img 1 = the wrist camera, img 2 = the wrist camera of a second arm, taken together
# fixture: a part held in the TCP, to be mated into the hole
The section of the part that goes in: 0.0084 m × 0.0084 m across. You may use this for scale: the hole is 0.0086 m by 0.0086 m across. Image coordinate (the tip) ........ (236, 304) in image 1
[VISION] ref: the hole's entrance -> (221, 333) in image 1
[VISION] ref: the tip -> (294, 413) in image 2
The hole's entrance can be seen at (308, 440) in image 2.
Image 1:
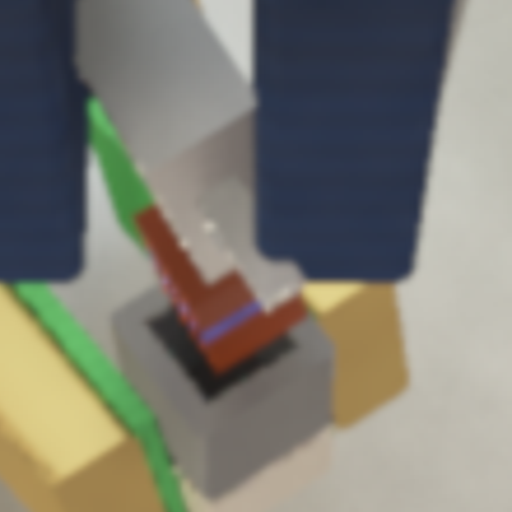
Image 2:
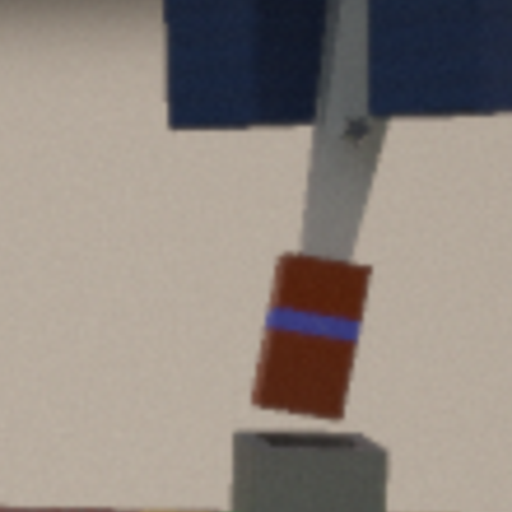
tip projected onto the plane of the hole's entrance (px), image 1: (237, 321)

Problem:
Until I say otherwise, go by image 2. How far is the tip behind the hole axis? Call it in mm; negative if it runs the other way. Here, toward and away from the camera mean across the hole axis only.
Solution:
-0.5
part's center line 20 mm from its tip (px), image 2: (332, 213)
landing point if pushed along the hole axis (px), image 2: (293, 440)

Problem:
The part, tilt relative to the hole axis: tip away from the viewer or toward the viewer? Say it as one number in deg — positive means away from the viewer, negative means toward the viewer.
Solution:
-6

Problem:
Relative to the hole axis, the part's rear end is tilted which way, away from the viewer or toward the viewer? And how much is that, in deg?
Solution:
away, 6 deg
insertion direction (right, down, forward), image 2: [-0.02, 0.98, 0.20]
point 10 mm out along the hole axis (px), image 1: (216, 270)
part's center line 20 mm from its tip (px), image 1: (202, 205)

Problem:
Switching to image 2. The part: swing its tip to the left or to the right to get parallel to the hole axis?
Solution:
right

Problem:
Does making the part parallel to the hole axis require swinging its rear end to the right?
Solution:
no

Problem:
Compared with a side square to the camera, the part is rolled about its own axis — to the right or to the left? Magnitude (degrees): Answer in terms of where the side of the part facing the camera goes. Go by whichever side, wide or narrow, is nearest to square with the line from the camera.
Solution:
right, 7 deg
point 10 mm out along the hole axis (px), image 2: (314, 341)

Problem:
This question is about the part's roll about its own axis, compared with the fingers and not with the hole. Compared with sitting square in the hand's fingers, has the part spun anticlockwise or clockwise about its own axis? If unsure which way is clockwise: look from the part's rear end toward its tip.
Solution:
anticlockwise

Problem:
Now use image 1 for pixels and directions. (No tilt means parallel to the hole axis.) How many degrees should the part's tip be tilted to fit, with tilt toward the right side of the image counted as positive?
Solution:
-5°

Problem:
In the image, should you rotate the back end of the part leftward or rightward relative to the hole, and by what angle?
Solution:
Rightward, 5°
